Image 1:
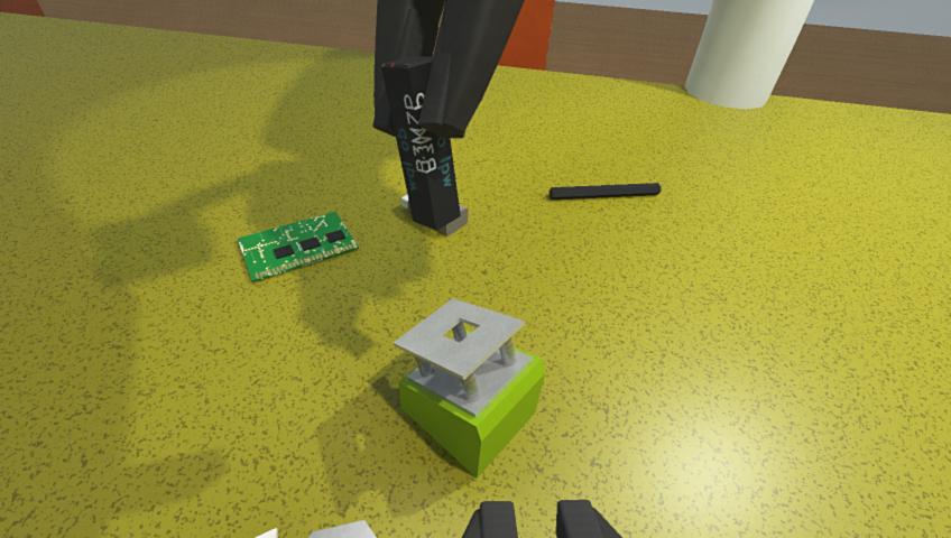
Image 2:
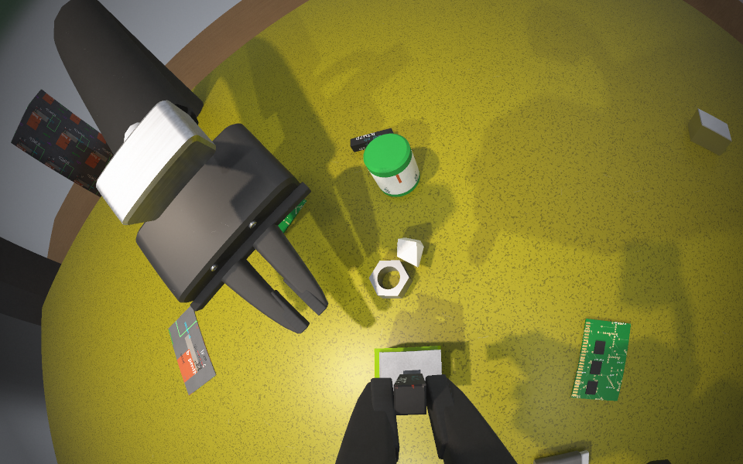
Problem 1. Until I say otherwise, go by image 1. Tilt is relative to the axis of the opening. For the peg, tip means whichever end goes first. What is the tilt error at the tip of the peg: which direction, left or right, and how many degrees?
Left, 6°
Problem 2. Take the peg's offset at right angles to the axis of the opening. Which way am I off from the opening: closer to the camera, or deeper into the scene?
Closer to the camera.
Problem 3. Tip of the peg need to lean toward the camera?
Yes
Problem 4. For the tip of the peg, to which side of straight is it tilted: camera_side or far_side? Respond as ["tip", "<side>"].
["tip", "far_side"]
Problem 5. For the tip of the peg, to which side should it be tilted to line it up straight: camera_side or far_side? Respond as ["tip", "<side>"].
["tip", "camera_side"]
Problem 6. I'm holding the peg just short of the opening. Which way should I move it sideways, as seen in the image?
Left.
